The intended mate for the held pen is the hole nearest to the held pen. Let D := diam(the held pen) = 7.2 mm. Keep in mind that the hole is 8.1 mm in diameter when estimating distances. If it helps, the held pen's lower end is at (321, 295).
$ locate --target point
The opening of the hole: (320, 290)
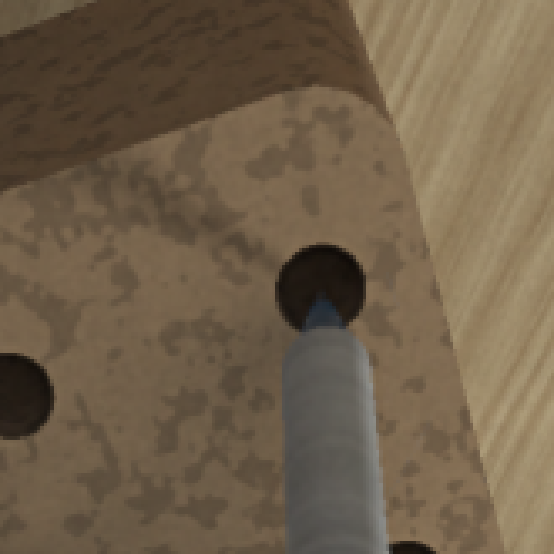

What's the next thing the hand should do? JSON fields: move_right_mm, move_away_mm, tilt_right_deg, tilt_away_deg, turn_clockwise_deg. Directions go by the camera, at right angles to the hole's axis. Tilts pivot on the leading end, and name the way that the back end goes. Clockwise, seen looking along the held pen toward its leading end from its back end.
{"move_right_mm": 0.0, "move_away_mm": 0.0, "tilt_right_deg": 4, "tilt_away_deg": 1, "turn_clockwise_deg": 0}
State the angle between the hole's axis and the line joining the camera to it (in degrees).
21
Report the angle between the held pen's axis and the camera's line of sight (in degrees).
20
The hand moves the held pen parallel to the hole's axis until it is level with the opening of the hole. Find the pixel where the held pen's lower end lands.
(320, 290)
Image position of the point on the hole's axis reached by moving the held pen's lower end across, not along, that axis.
(321, 295)
